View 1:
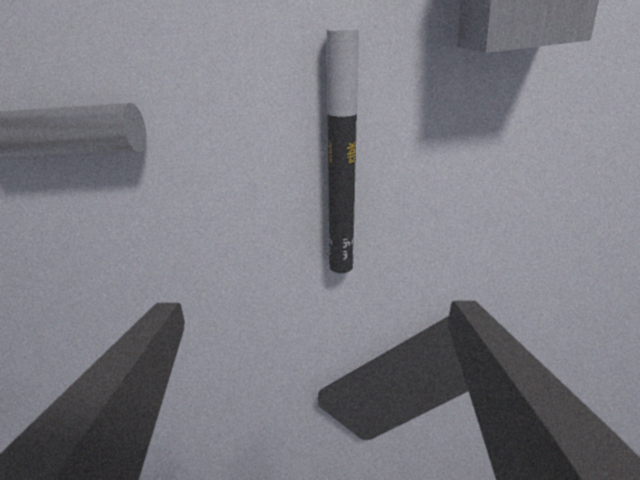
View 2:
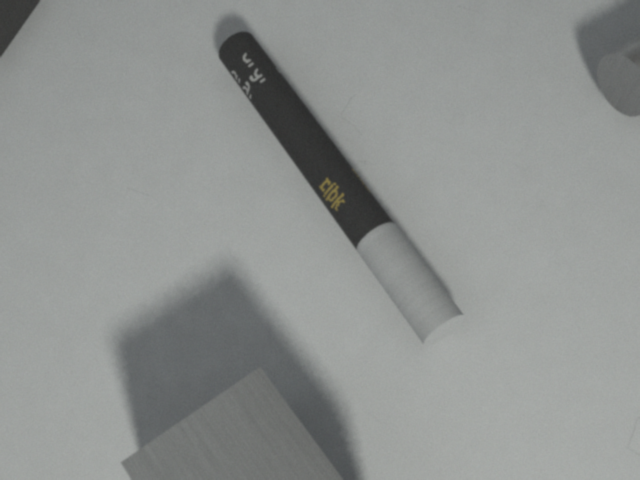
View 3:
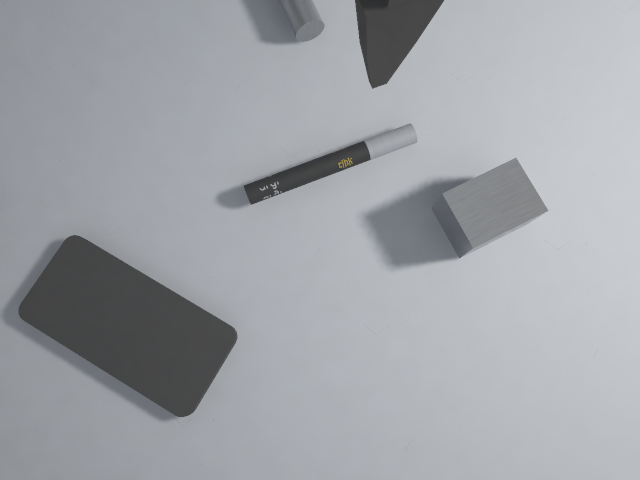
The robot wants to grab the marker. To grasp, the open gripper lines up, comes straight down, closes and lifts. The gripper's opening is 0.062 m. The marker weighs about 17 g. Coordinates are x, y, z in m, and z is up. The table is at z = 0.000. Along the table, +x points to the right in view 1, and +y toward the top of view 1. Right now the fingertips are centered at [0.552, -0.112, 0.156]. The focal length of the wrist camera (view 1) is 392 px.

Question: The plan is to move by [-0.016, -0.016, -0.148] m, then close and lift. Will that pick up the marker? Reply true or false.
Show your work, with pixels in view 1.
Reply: Open fingertips: [235, 166] and [342, 166]
Their height above the table: 0.008 m
Way in: a finger hits the marker at [342, 175].
Answer: false
